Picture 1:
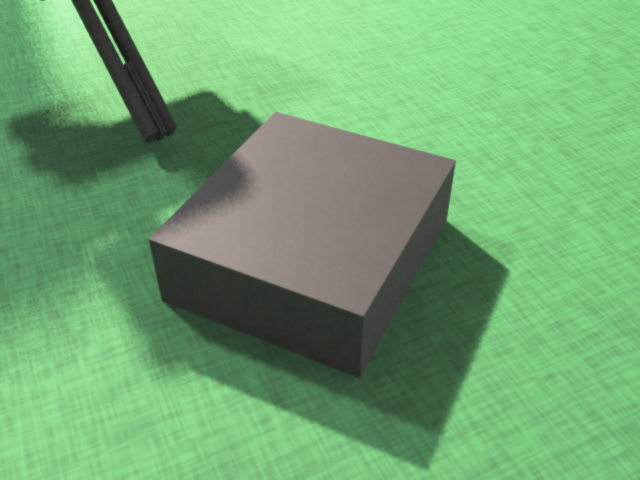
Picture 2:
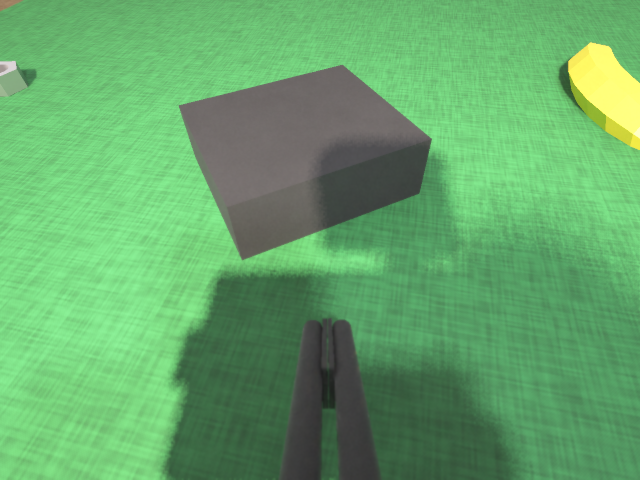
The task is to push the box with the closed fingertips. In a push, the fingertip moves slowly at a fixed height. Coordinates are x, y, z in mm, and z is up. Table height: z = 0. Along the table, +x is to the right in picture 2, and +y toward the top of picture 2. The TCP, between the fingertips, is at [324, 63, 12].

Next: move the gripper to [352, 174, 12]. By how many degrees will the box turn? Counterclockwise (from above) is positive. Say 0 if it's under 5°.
31
